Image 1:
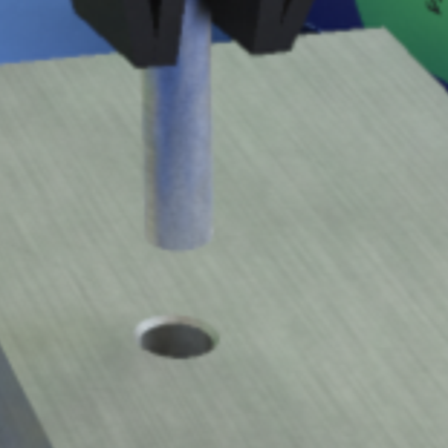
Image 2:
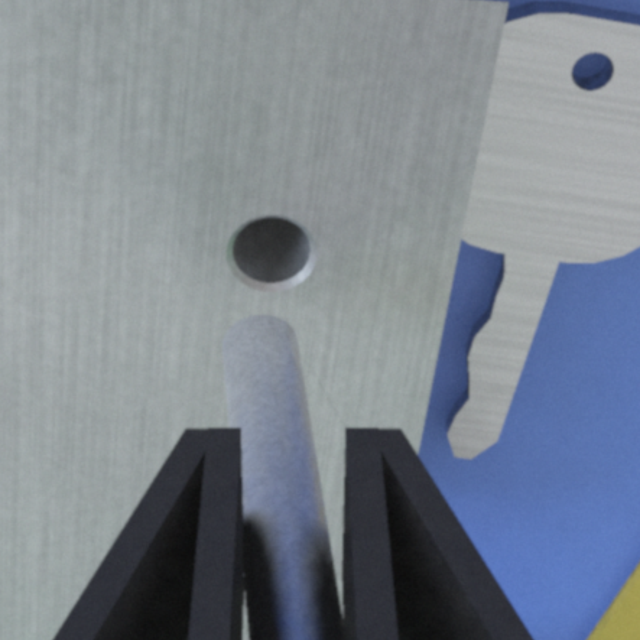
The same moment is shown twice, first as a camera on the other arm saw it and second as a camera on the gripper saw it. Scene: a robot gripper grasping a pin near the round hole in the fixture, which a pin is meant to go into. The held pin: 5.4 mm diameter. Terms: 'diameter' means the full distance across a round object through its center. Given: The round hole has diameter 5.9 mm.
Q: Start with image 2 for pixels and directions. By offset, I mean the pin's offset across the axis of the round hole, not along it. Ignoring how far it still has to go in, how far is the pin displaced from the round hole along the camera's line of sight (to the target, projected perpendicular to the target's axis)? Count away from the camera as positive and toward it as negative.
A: +2.8 mm

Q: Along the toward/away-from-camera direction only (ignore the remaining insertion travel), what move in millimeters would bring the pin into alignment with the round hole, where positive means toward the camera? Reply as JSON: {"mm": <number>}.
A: {"mm": 2.8}

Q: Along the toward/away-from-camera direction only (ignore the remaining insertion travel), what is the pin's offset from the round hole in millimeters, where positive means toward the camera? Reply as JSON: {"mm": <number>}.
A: {"mm": -2.8}

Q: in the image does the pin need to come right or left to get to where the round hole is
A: right

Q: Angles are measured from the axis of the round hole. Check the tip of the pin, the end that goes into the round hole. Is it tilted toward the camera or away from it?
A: Toward the camera

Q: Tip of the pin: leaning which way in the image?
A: Left

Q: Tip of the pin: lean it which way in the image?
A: Right
